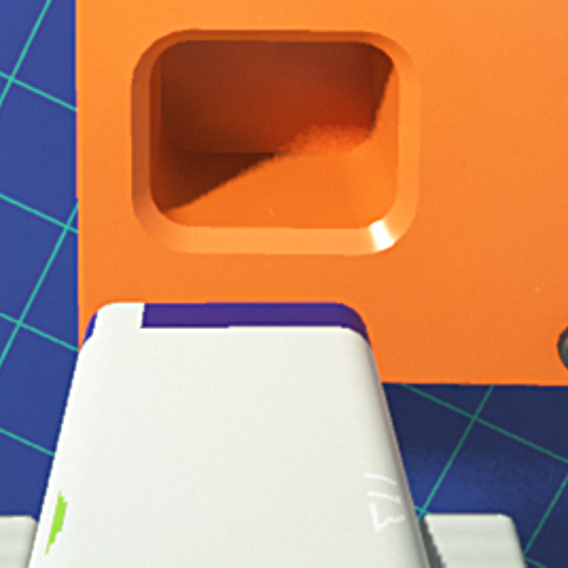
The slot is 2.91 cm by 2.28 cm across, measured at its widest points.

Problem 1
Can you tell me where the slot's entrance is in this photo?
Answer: (274, 143)
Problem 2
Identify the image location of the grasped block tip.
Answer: (226, 405)
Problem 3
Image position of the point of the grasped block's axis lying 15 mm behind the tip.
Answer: (228, 542)
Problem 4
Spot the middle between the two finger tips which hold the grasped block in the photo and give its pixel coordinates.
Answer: (228, 565)
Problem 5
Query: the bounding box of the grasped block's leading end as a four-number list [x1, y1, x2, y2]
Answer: [83, 300, 368, 508]
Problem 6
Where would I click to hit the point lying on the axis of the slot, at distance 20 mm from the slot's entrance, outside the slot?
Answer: (286, 240)
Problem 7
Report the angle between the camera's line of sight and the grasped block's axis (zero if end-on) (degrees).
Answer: 35°
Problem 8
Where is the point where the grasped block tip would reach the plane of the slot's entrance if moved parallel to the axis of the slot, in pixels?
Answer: (226, 252)
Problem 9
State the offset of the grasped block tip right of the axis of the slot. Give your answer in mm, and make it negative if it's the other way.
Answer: -6.2
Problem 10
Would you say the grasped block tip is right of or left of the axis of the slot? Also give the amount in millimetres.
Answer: Left, 6.2 mm
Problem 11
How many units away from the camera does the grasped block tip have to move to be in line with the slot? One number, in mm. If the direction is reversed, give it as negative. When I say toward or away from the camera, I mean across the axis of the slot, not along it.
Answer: -13.0
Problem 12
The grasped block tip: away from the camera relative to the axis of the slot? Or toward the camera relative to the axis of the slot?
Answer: Away
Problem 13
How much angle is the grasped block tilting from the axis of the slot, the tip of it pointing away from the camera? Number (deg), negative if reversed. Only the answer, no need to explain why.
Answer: 3
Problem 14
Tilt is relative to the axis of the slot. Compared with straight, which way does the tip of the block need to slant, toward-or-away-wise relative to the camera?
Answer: Toward the camera
